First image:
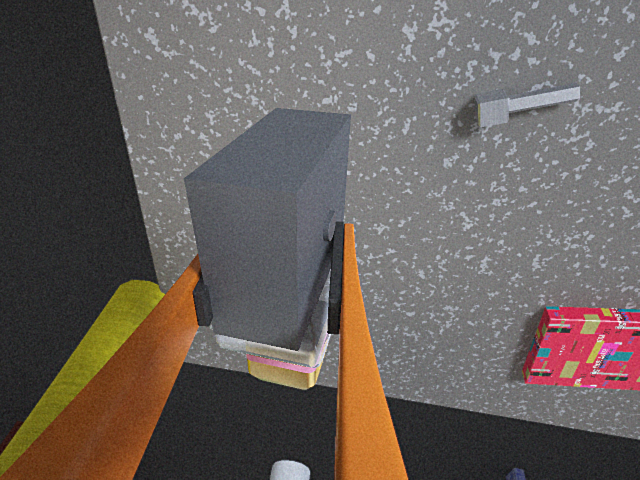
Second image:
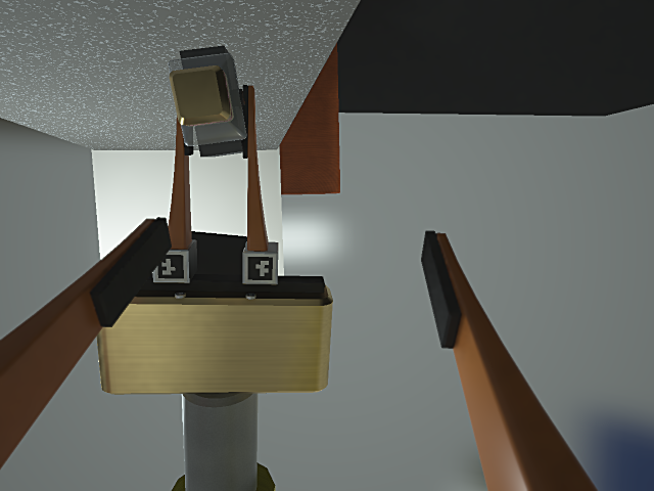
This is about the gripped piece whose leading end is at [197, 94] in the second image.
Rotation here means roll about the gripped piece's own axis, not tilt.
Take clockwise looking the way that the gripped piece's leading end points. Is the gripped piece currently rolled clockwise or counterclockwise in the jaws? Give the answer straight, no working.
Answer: clockwise
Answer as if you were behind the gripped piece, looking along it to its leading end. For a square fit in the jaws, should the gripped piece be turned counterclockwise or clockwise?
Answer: counterclockwise
